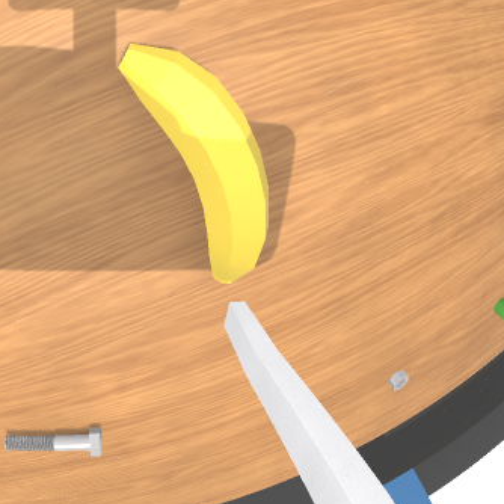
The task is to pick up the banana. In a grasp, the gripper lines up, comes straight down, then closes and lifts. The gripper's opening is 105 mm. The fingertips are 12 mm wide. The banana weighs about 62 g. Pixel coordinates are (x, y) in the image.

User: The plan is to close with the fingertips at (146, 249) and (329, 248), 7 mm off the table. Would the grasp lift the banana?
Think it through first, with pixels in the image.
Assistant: Way in: clear.
The fingers overlap it by 18 mm from their tips.
Width at the pads: 27 mm
Once gripped, the pads press on it about 10° from head-on.
Weight: about 62 g
Center of mass: (218, 168), 46 mm horizontally from the middle of where it's gripped
The pads can hold that.
Answer: Yes
